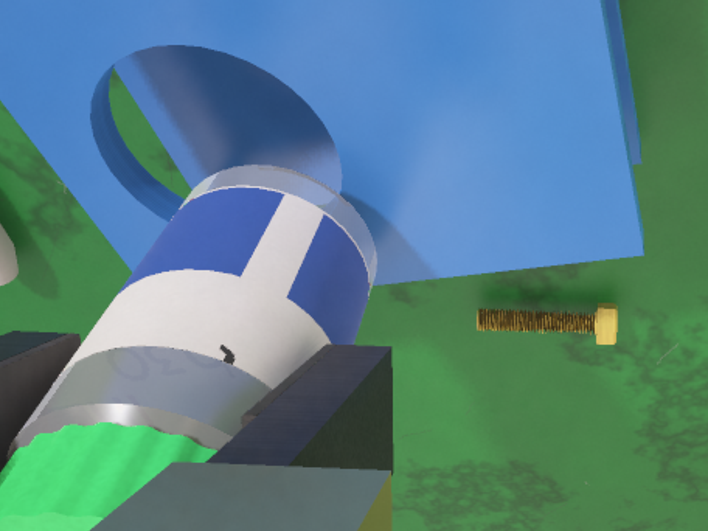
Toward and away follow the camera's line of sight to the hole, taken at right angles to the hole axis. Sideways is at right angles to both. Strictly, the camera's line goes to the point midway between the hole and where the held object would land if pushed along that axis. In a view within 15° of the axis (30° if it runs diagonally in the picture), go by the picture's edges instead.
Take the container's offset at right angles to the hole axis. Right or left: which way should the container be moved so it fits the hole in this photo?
left
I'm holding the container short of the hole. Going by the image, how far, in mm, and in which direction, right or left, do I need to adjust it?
15.1 mm, left
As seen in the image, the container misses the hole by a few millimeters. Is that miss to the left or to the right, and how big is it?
To the right, 15.1 mm
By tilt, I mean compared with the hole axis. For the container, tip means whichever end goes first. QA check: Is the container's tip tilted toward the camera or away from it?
The tip is tilted 7° away from the camera.
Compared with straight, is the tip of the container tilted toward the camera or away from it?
The tip is tilted 7° away from the camera.
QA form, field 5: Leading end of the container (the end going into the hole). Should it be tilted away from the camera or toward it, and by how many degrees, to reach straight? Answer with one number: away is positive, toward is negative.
-7°
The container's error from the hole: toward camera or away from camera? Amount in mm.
Away from camera, 6.8 mm.
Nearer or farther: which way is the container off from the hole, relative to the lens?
Farther
